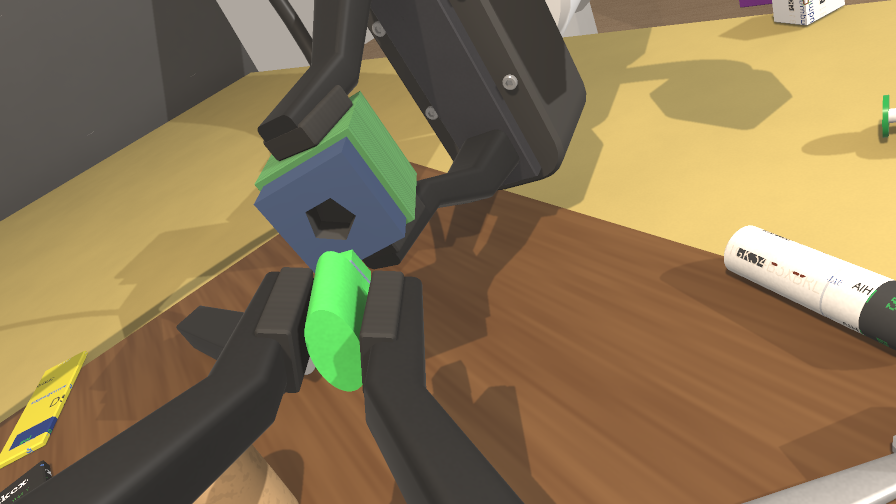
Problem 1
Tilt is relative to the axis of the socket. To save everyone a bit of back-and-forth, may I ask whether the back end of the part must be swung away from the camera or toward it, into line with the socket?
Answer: Away

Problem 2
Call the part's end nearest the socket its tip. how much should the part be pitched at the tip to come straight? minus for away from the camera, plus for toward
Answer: +6°

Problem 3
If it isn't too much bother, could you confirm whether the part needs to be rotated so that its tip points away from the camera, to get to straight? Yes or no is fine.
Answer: No

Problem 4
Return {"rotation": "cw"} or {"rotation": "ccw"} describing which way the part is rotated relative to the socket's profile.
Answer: {"rotation": "cw"}

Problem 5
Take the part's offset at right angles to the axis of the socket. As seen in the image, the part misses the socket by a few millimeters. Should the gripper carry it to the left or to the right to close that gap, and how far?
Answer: To the left, 5.7 mm

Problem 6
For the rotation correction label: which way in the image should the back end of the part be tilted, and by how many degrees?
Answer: Left, 3°

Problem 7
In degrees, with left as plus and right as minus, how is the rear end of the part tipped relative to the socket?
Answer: -3°

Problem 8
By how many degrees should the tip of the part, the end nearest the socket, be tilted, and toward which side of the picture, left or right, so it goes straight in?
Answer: 3° to the right

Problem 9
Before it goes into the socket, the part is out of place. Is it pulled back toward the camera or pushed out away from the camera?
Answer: Pushed out

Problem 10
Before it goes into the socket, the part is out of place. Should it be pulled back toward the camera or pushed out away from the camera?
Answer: Pulled back

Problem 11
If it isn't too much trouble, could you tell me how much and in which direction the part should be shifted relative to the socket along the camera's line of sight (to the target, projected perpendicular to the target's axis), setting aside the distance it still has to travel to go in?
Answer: 5.2 mm toward the camera
